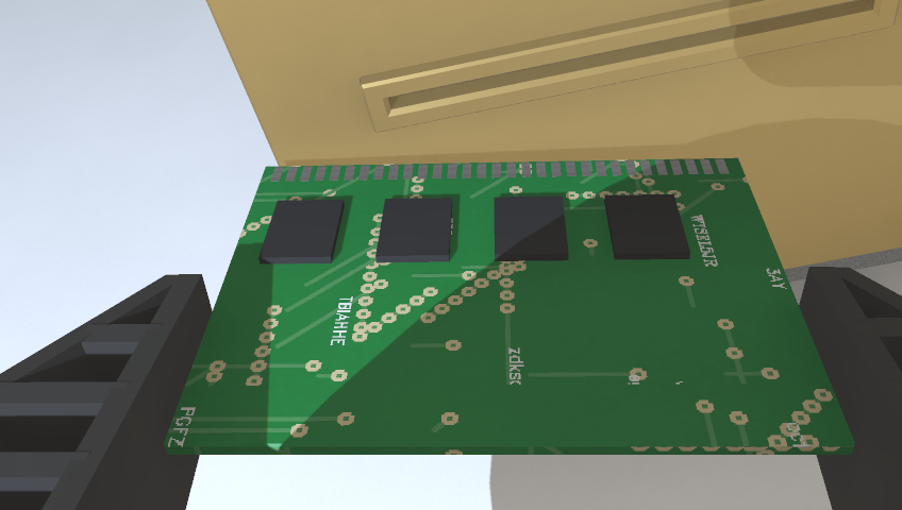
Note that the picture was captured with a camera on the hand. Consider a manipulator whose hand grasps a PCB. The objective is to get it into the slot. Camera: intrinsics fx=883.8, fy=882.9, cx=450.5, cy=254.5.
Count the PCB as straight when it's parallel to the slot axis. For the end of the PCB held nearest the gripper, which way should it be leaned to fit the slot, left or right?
right

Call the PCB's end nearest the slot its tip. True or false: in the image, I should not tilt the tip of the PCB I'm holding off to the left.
False

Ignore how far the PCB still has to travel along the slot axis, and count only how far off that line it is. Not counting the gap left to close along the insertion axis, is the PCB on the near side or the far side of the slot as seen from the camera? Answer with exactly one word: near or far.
far

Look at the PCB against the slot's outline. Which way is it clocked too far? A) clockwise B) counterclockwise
A

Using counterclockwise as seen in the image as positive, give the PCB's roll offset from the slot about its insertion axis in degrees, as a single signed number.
-8.1

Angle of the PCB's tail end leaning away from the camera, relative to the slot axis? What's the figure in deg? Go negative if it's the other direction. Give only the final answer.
-10.2

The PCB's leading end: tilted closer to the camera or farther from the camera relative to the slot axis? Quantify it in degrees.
10.2 degrees farther
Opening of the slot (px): (628, 57)
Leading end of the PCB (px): (498, 166)
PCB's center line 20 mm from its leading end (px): (499, 256)
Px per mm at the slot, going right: 7.8
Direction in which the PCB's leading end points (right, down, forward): [0.04, -0.62, 0.78]
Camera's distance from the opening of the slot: 12.2 cm
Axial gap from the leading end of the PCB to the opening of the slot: 6 mm
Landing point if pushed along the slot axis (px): (493, 141)
